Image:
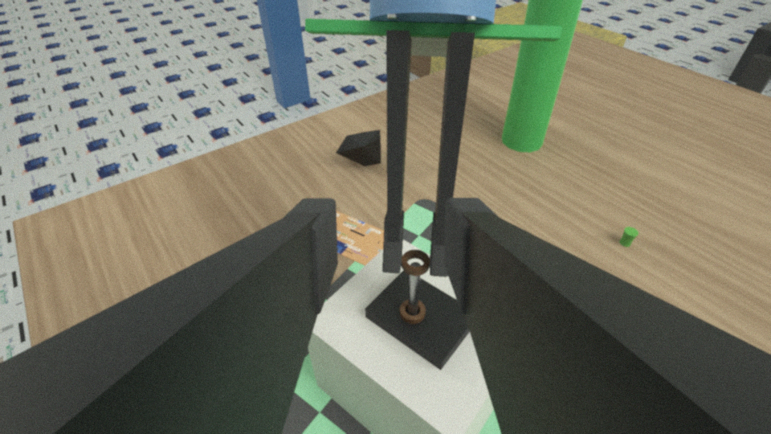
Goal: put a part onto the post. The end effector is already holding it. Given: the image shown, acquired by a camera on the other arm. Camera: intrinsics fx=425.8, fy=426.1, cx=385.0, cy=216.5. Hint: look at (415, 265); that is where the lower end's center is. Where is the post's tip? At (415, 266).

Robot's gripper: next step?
It's lined up and straight, so guide it straight on.
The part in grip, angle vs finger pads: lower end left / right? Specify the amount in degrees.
Hard to tell from this view: somewhere between 23° left and 8° right. I'd look again from closer, or from another side.
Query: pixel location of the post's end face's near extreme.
(415, 270)
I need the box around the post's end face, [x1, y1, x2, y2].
[410, 261, 421, 270]
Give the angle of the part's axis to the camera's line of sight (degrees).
40°
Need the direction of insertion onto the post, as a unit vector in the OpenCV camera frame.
[0.00, 0.73, 0.68]
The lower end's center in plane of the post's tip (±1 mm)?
Yes
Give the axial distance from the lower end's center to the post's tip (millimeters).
0.2 mm
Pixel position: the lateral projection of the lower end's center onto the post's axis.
(415, 265)
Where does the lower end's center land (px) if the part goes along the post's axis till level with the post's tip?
(415, 265)
